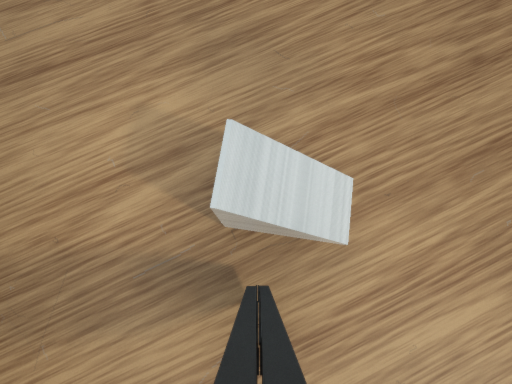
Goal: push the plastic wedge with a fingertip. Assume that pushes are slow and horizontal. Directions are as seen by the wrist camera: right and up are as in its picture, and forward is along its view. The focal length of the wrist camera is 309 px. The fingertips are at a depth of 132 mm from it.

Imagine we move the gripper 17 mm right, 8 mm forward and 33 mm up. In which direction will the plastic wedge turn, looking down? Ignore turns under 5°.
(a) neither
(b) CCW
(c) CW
b

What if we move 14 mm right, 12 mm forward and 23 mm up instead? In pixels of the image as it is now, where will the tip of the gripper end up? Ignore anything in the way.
[288, 241]
